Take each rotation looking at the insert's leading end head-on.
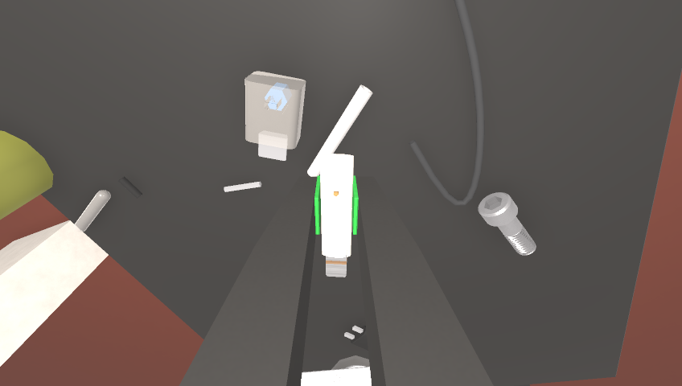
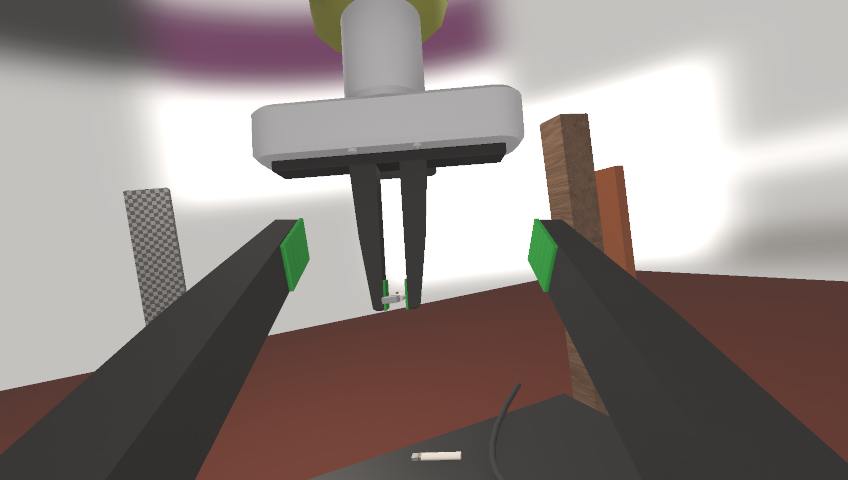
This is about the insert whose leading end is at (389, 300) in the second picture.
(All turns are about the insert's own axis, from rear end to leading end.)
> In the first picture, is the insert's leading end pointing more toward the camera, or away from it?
away
